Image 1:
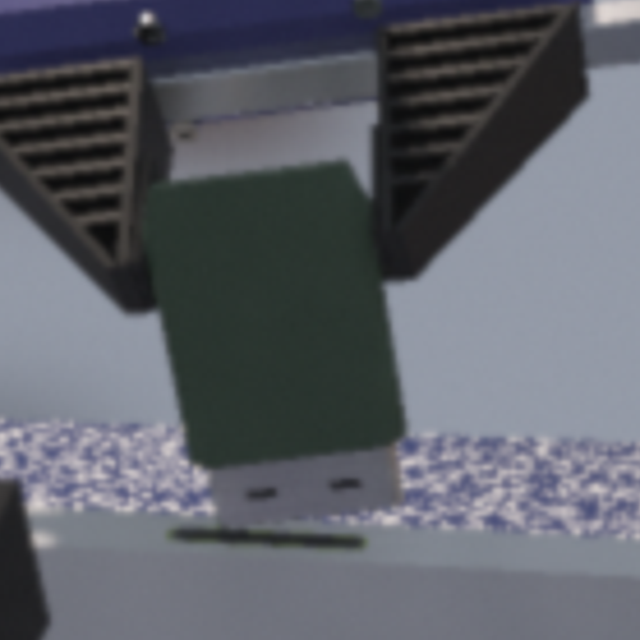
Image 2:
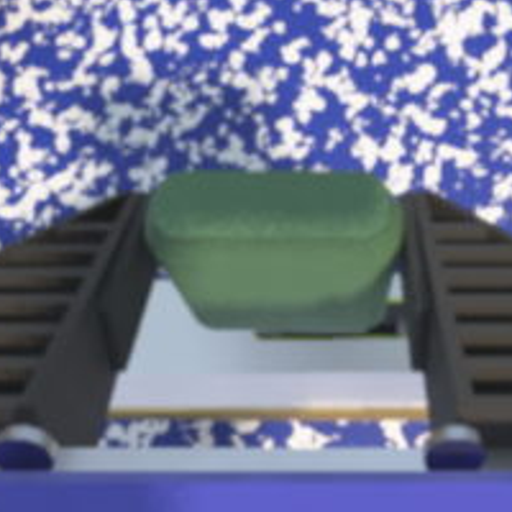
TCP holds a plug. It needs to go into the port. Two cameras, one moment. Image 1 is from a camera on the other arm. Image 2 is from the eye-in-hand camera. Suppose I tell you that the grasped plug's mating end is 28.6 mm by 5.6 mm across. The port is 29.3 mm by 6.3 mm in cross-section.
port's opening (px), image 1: [267, 538]
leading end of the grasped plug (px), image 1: [311, 513]
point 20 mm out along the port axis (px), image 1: [266, 410]
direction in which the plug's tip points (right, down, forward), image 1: [0.12, 0.94, 0.32]
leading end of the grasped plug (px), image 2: [292, 317]
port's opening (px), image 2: [331, 319]
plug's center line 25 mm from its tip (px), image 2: [284, 273]
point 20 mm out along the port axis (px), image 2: [310, 287]
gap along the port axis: 4.2 mm
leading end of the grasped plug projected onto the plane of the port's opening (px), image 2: [297, 323]
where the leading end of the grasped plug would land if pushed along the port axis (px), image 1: [311, 539]
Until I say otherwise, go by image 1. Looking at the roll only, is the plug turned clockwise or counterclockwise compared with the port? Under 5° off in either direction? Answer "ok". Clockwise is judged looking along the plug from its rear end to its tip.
ok
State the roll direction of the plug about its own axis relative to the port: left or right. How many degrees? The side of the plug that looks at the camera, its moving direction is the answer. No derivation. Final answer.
2° right
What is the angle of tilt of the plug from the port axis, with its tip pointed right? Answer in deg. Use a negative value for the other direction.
+10
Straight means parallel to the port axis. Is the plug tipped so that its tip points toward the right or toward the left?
Its tip points toward the right.
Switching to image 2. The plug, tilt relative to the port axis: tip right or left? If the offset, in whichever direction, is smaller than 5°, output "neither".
left
